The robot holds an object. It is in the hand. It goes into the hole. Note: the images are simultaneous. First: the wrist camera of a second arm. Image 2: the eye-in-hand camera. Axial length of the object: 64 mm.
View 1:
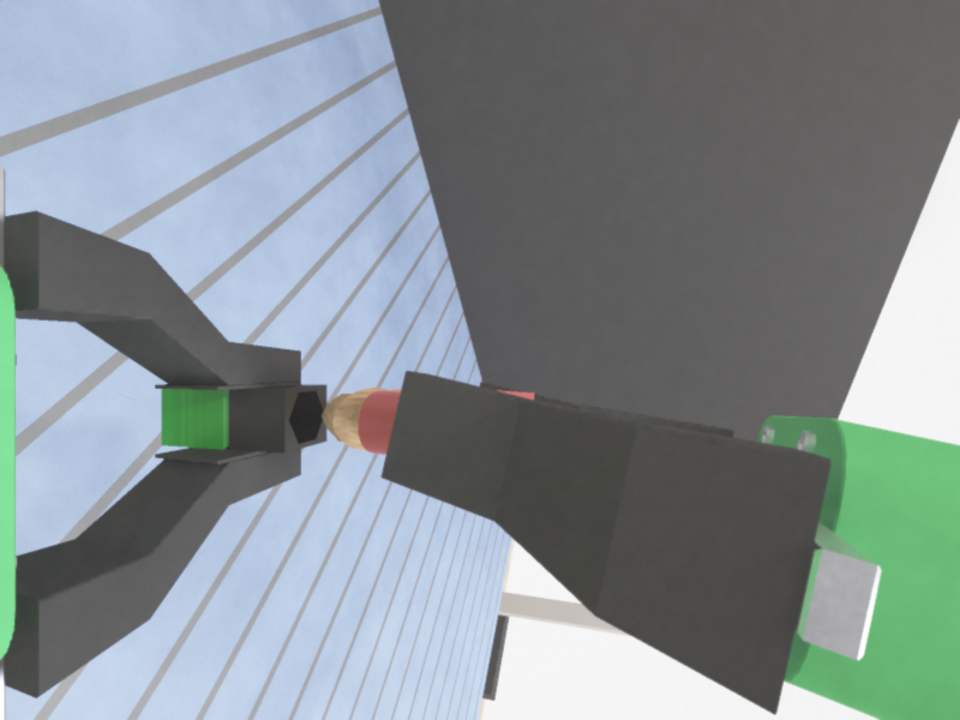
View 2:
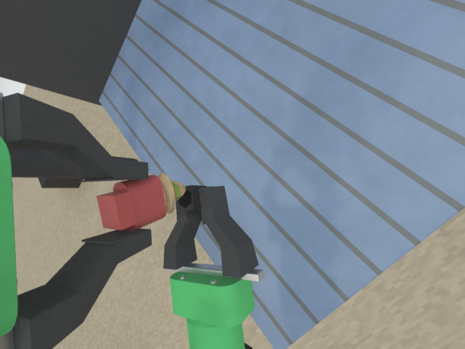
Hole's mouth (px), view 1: (307, 416)
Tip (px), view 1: (332, 415)
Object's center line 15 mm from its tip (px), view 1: (367, 418)
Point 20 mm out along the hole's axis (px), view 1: (367, 418)
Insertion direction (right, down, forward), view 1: [-0.96, 0.00, 0.27]
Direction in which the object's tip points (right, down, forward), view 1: [-0.86, 0.00, 0.51]
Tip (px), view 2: (182, 188)
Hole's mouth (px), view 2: (184, 198)
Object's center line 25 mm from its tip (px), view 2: (159, 195)
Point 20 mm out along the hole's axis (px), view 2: (166, 198)
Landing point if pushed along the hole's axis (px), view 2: (184, 188)
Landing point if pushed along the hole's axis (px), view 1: (324, 415)

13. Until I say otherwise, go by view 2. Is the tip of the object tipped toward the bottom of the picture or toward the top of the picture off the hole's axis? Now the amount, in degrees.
15 degrees up

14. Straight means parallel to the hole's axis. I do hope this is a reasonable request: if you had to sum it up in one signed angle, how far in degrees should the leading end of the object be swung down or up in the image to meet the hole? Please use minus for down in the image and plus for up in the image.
-15°

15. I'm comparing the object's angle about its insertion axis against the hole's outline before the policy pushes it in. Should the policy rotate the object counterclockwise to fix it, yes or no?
Yes.

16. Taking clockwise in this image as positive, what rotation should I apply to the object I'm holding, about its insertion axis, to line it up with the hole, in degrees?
-5°

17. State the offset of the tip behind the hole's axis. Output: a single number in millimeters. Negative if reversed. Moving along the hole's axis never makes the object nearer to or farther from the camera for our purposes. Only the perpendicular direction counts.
0.4

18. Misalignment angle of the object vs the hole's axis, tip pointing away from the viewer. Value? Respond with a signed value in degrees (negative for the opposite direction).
2

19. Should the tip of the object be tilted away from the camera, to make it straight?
No

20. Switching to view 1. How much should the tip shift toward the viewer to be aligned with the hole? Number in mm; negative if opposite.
8.5

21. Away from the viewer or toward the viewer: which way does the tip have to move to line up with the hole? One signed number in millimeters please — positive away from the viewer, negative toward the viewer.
-8.5

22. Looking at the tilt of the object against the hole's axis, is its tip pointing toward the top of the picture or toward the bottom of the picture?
Up

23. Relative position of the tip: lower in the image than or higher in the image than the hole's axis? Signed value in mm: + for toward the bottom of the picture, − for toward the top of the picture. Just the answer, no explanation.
-0.6
